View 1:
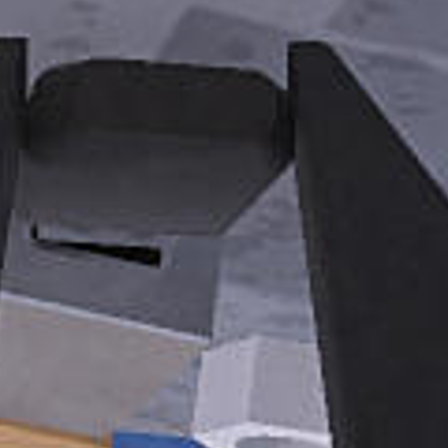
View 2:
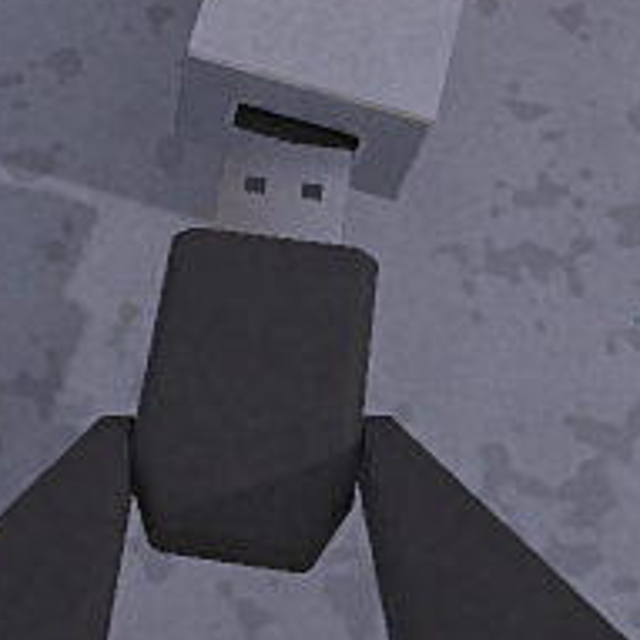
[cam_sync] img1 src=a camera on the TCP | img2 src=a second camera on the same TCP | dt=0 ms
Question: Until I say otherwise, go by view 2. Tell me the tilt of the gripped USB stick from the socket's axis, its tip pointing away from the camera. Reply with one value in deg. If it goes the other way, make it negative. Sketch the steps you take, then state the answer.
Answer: If it were straight, the gripped USB stick would be seen about 60° from end-on
It's seen about 51° from end-on
Its rear end leans 60 - 51 = 9° closer to the camera, so its tip points farther from the camera
Final answer: 9
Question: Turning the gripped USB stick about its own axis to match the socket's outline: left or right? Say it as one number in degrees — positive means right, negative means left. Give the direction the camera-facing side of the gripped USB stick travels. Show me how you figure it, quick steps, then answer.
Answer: Across its tip, its midline runs from (227,148) to (351,163)
Matched to the socket, that would run from (228,143) to (350,168)
So it's rolled about 8° left
Final answer: 8
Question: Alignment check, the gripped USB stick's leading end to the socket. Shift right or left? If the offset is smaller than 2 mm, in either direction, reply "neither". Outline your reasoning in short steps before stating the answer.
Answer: Tip at (289,155), socket at (295,131)
Gap along the axis ≈ 2.9 mm
Pushed straight in, it lands at (296,131)
Its miss has a component of 0.5 px right
Scale that way ≈ 10.34 px/mm
Offset = 0.5 / 10.34 = 0.0 mm
Final answer: neither
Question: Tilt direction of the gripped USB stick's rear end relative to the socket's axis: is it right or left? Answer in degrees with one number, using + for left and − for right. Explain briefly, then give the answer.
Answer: Tip at (289,155)
30 mm back along its center line: (248,429)
If it were straight, that would be at (208,441)
The difference has a component of 34.9 px right
At about 11.66 px/mm, that's 34.9 / 11.66 = 3.0 mm
Its rear end leans asin(3.0 / 30) = 6° that way, so its tip points left
Final answer: -6
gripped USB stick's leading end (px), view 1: (106,219)
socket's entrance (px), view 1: (99,229)
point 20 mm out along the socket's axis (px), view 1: (156,152)
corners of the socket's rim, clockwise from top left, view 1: (38,190), (167,220), (160,269), (29,238)
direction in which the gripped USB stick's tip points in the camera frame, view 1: [-0.13, 0.31, 0.94]
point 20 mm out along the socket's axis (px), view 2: (244,312)
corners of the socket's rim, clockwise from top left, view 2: (238,101), (361,136), (352,160), (232,126)
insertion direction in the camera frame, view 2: [0.28, -0.84, 0.46]
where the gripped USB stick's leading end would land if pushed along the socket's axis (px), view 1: (98,229)
